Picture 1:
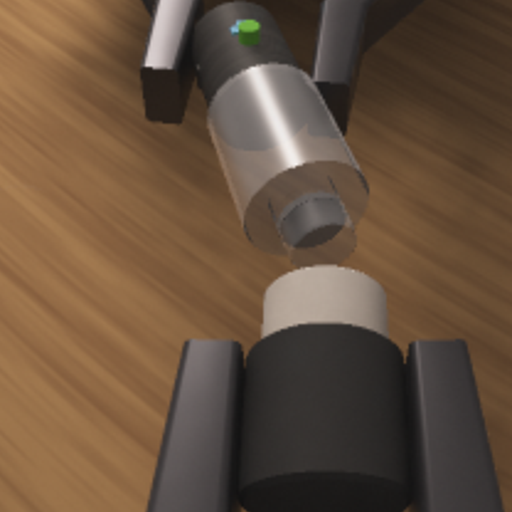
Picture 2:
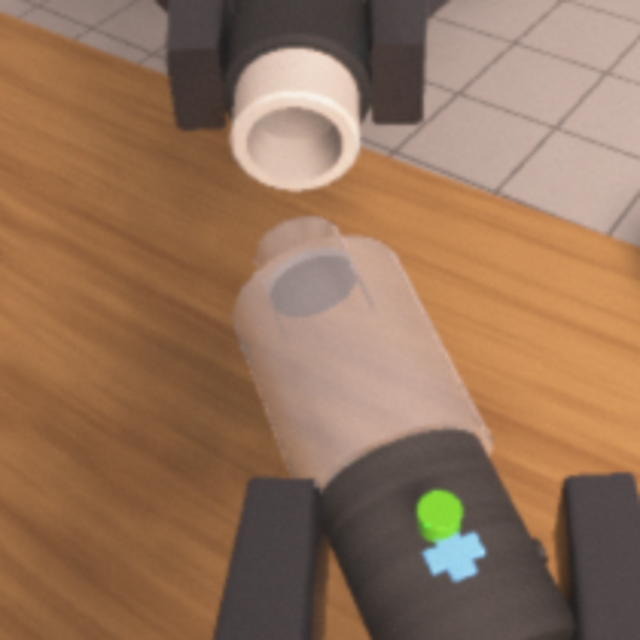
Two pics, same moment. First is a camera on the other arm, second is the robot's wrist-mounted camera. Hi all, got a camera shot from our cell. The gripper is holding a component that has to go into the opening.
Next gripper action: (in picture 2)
Tilt the component's tail end 19° to the left and 2° nearer to the camera, pivoting on its tip. Move the component 4.4 mm nearer to the camera. Then slide it straight in.
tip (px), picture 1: (324, 248)
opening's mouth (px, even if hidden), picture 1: (325, 299)
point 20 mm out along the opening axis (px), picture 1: (325, 164)
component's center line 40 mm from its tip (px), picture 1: (242, 61)
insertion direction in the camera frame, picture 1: [0.00, 0.65, -0.76]
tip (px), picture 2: (296, 246)
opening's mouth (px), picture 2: (294, 145)
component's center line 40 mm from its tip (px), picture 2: (463, 611)
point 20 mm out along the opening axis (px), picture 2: (290, 291)
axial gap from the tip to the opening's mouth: 10.2 mm
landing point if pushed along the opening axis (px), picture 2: (298, 177)
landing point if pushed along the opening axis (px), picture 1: (324, 320)
